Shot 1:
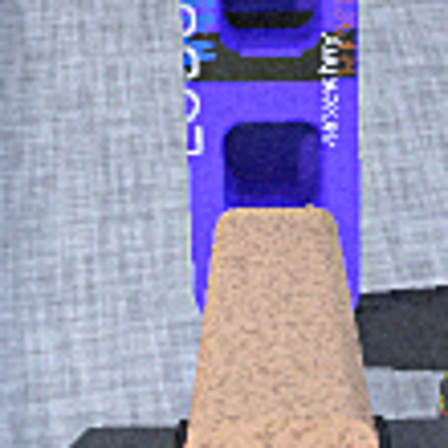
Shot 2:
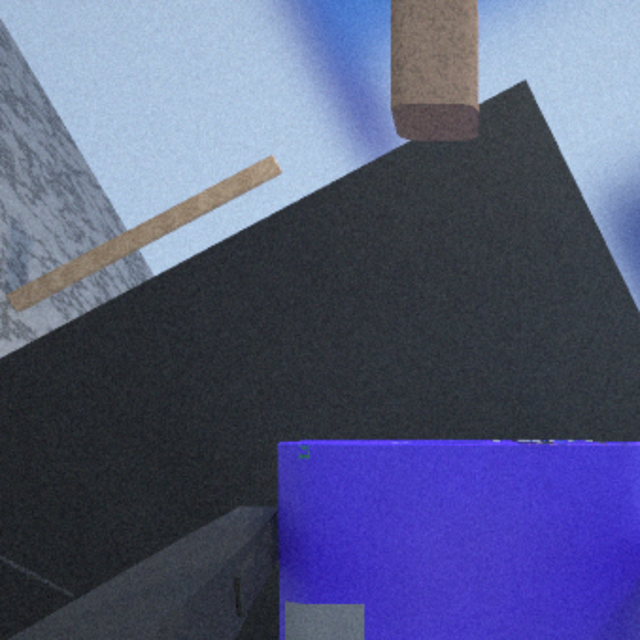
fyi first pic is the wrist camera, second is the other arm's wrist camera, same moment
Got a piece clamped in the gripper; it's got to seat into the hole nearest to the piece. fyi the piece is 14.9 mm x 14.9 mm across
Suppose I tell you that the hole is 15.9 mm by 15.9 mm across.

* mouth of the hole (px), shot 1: [273, 172]
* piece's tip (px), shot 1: [277, 267]
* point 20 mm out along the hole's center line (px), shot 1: [275, 200]
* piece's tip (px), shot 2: [436, 123]
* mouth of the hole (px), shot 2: [436, 442]
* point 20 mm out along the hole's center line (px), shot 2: [436, 330]
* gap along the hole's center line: 57 mm
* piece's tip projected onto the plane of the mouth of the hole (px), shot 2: [436, 442]
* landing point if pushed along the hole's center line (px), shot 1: [273, 172]
